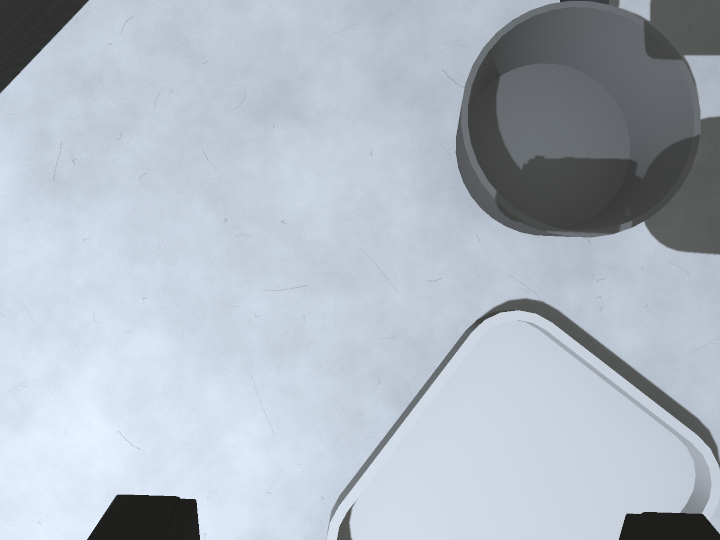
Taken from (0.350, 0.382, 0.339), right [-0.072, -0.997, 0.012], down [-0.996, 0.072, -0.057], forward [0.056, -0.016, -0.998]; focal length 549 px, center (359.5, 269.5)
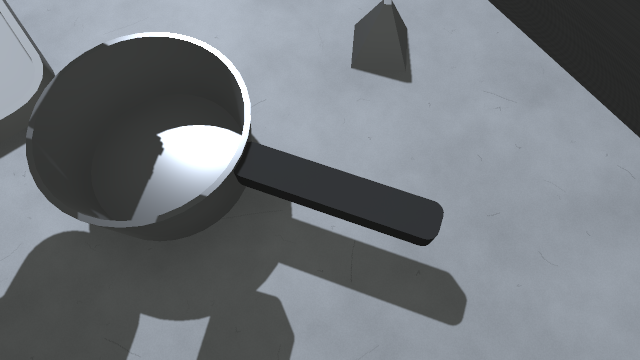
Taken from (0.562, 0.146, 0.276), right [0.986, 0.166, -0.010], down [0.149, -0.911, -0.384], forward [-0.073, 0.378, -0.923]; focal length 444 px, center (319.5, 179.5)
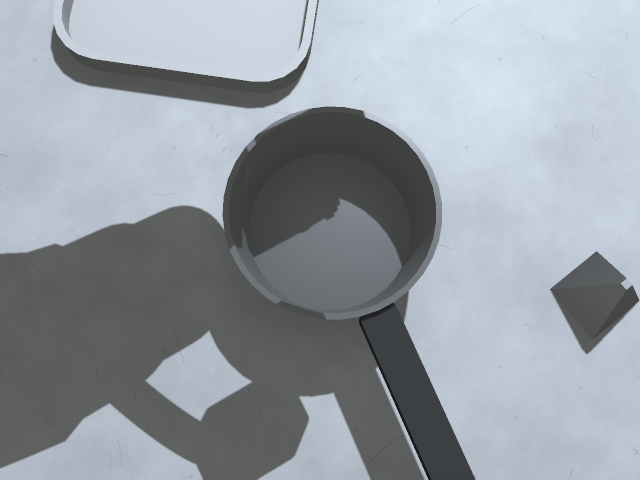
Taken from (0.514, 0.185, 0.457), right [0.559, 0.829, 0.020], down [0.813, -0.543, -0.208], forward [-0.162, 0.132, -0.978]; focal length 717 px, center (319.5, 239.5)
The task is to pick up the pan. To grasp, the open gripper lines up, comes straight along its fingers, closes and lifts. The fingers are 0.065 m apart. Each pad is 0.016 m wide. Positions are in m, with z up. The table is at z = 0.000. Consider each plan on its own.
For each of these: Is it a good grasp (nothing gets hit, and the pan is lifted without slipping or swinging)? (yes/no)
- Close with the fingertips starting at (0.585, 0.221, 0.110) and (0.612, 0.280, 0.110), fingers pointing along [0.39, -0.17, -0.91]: no
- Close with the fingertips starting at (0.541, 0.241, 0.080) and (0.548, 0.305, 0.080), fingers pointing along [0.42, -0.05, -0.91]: no
